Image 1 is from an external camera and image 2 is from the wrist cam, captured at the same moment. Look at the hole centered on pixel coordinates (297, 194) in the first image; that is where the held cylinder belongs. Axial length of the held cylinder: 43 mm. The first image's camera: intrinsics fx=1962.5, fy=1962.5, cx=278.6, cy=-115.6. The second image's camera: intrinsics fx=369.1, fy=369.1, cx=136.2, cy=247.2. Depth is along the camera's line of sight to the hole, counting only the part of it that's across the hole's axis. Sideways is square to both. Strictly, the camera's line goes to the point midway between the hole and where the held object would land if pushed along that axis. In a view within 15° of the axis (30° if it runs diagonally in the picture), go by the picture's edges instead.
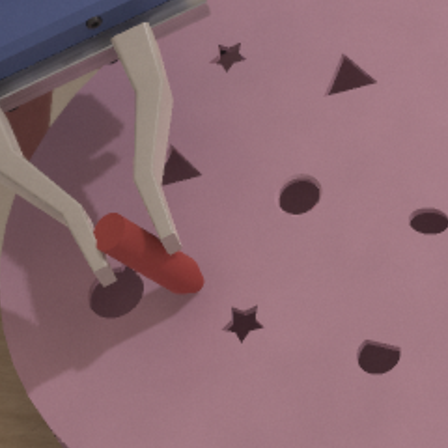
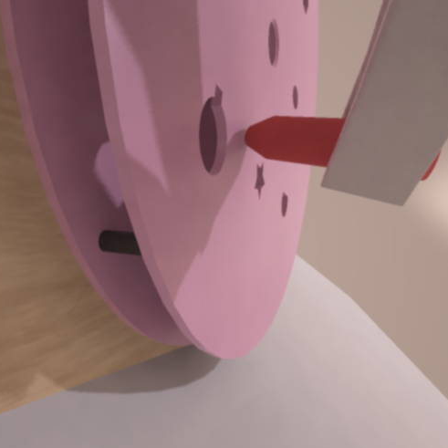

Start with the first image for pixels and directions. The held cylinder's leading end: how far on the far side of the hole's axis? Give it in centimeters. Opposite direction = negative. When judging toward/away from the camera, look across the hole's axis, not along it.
-1.5

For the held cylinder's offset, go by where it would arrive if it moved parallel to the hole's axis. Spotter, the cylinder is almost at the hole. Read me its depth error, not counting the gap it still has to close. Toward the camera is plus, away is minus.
+15 mm

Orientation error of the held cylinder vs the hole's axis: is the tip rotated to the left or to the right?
right

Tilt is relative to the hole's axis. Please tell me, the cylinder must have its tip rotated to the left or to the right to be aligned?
To the left.
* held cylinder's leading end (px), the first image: [196, 283]
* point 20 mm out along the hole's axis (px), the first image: [282, 157]
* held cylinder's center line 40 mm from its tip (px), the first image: [115, 235]
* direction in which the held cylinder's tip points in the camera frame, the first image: [0.55, 0.48, 0.69]
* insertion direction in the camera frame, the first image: [0.23, 0.67, 0.71]
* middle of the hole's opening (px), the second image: [273, 43]
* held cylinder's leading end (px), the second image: [251, 136]
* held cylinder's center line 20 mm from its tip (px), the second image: [319, 142]
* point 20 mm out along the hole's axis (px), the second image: [342, 29]
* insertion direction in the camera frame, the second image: [-0.84, -0.08, 0.53]
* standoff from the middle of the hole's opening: 0.1 cm
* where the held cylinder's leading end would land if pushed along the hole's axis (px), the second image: [246, 136]
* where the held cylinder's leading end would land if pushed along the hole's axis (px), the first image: [197, 285]

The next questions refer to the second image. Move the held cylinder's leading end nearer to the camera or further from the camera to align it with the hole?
further

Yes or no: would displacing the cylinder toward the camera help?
No
